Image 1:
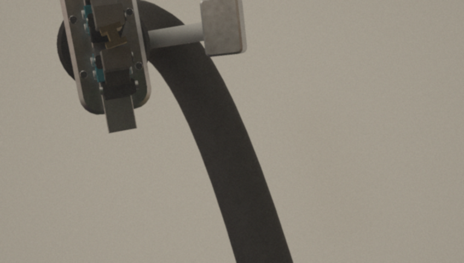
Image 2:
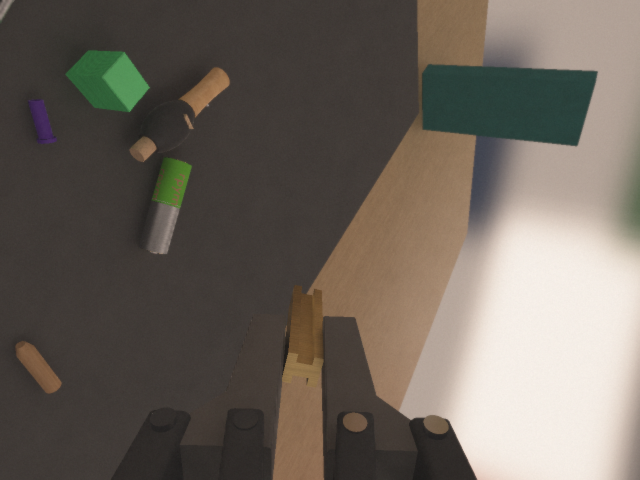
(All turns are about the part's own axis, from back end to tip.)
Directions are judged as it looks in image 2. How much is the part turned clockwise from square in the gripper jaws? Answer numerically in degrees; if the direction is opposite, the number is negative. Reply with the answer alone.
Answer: 11
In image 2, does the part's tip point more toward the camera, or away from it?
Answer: away
